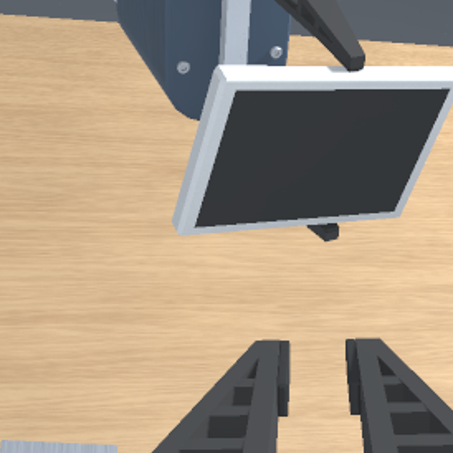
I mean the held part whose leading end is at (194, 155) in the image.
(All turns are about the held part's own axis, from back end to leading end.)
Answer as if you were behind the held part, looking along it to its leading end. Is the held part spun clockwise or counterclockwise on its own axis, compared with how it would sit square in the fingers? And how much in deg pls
Counterclockwise, 5 degrees

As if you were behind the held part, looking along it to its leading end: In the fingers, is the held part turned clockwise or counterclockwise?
Counterclockwise
